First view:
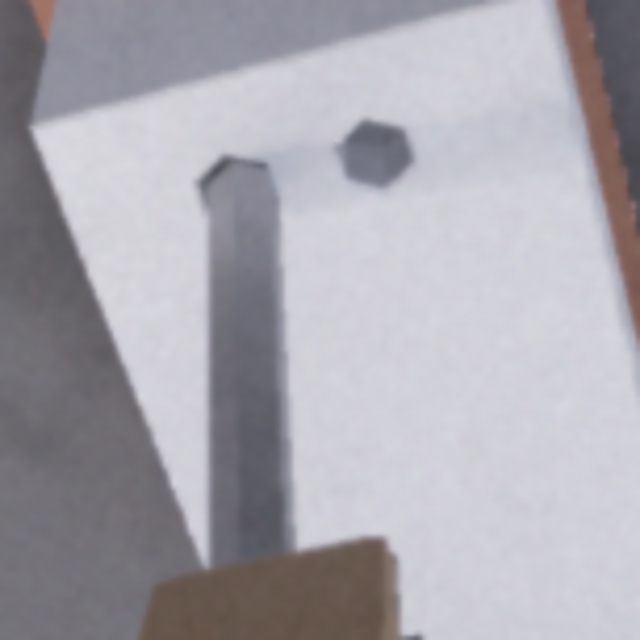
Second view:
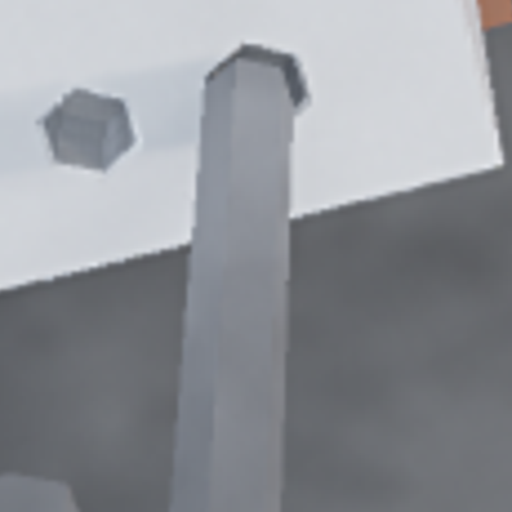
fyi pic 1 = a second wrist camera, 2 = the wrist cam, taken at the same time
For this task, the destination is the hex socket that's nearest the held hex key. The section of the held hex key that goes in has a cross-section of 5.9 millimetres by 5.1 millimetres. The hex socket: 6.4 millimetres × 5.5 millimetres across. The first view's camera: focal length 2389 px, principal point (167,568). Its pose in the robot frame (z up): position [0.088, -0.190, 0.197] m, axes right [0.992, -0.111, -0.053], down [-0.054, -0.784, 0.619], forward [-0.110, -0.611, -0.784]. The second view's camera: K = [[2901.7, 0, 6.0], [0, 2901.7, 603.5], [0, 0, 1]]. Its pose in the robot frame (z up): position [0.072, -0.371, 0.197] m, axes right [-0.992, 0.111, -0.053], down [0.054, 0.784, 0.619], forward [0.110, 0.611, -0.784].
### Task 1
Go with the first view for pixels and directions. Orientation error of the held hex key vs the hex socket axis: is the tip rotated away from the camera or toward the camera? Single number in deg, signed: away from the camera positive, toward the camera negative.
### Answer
+1

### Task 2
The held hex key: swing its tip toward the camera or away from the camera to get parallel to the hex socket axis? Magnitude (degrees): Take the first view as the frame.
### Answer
Toward, 1°

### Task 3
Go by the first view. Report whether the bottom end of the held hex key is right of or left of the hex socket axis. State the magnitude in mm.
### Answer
Right, 1 mm

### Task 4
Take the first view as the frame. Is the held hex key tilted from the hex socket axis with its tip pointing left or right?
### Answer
Left

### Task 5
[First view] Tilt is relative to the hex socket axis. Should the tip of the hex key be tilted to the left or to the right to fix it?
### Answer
The tip should be tilted to the right.

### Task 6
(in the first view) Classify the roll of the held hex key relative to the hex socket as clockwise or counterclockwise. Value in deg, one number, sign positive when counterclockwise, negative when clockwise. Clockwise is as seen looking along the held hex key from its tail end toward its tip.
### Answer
0

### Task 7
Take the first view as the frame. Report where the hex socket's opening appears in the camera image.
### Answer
(236,192)

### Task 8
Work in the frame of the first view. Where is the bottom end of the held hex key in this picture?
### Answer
(243,191)

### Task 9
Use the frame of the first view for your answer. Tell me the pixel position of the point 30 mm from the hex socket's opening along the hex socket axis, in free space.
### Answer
(223,407)

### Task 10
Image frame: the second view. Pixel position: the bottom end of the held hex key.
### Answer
(249,94)

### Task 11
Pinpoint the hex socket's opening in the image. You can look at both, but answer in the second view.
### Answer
(258,90)

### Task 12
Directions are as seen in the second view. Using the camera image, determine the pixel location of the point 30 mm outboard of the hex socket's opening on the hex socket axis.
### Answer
(266,349)

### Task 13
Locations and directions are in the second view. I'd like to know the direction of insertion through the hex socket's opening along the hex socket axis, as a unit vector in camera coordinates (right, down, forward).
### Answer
[0.05, -0.62, 0.78]

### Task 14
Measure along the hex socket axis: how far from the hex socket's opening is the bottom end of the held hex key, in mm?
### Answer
0 mm

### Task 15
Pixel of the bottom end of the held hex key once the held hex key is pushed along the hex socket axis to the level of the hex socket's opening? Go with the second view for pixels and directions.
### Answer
(248,92)

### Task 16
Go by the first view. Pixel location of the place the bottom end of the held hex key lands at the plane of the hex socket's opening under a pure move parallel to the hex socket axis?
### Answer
(243,190)
